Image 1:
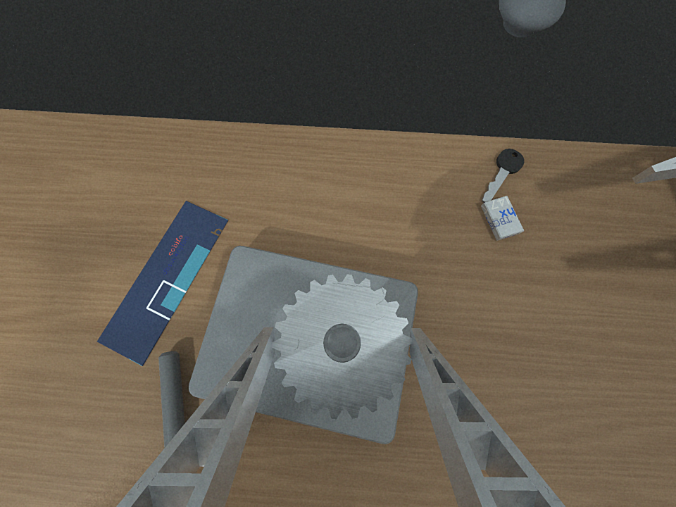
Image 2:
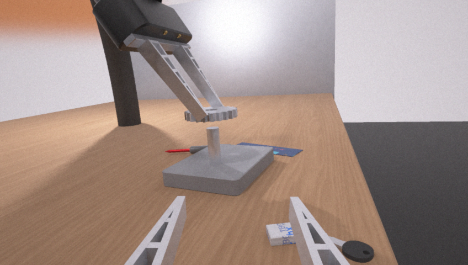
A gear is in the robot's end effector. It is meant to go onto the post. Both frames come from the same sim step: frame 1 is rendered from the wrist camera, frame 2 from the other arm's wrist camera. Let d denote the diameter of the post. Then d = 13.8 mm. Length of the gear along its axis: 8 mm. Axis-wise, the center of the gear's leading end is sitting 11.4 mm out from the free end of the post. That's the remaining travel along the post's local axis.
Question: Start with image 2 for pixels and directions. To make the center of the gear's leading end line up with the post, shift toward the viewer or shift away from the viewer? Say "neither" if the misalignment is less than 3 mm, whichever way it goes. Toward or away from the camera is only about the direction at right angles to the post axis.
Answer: neither
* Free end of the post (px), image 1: (342, 342)
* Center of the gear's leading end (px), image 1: (342, 342)
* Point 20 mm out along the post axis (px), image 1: (342, 342)
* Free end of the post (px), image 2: (212, 127)
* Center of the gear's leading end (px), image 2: (211, 117)
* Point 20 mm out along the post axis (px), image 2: (211, 109)
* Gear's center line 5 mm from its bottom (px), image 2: (211, 112)
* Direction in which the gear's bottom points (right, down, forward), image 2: [0.06, 0.97, 0.21]
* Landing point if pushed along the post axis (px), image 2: (212, 127)
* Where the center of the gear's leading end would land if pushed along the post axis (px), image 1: (342, 343)

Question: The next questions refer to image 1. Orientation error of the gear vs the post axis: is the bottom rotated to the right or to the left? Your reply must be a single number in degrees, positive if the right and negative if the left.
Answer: 0
